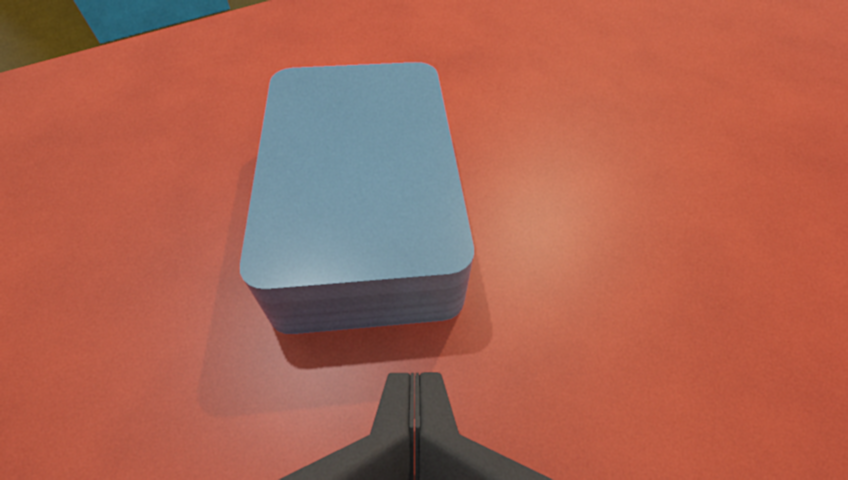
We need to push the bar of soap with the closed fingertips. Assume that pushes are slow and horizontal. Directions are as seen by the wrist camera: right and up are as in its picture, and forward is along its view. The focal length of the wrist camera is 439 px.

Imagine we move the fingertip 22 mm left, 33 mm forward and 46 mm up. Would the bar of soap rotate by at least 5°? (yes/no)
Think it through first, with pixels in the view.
The push goes from (414, 418) to (347, 227).
In the view, it goes mostly up.
The center of mass is at (361, 182).
The push's line passes left of the center of mass.
Pushing up, left of the center of mass, turns it clockwise.
Answer: yes

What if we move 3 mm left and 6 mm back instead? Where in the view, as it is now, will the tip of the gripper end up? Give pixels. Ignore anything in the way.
(399, 428)

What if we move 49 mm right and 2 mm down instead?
(621, 428)

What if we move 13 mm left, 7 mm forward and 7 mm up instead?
(364, 379)

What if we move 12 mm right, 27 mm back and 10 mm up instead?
(480, 422)
